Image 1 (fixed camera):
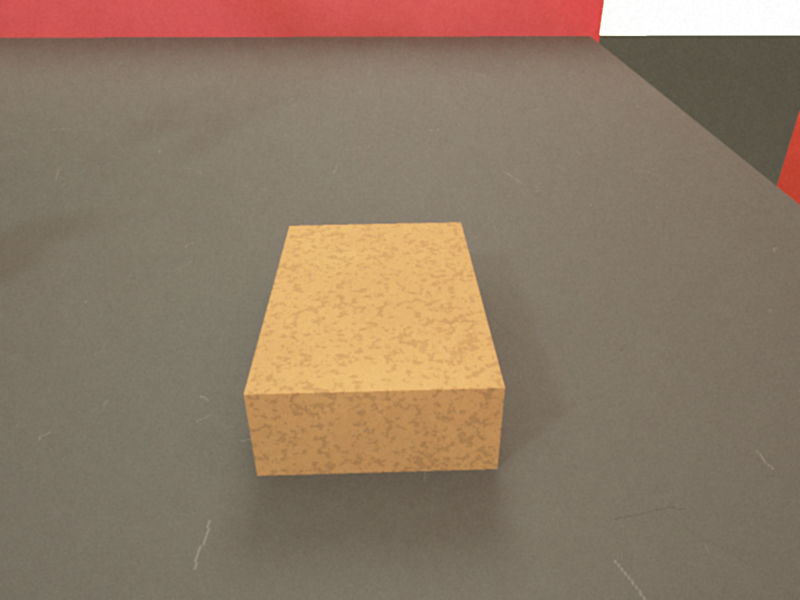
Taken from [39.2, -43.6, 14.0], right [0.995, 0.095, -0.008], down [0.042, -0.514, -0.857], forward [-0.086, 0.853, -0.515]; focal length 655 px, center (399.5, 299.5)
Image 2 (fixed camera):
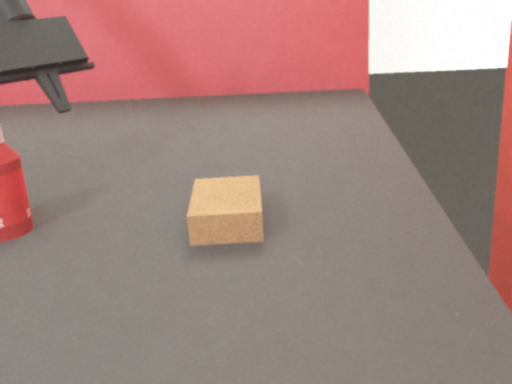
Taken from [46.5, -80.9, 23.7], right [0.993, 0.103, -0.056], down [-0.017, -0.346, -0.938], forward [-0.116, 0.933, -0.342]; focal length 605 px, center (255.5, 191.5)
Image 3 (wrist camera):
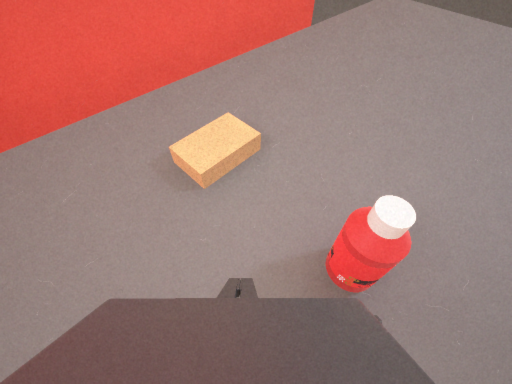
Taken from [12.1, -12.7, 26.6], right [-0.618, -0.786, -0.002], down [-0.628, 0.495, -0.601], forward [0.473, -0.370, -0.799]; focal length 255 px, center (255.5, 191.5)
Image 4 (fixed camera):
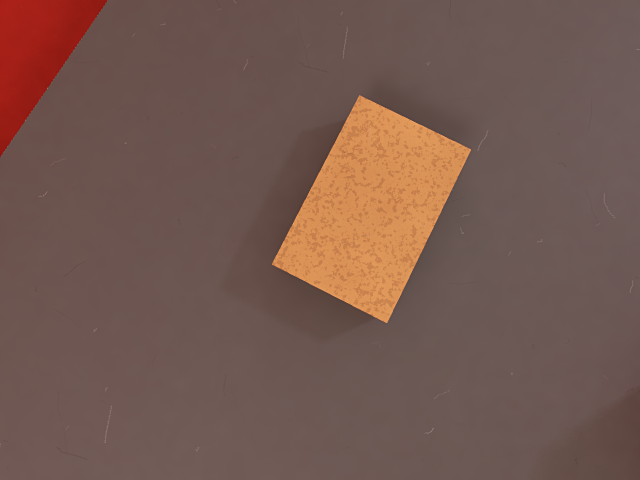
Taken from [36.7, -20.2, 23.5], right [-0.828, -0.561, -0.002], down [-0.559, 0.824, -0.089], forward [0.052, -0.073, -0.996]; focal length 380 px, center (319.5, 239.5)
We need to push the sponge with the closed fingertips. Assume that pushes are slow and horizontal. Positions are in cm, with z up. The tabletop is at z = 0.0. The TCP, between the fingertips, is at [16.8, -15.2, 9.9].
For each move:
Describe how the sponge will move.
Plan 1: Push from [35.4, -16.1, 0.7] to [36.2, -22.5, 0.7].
It slides along with almost no turn.
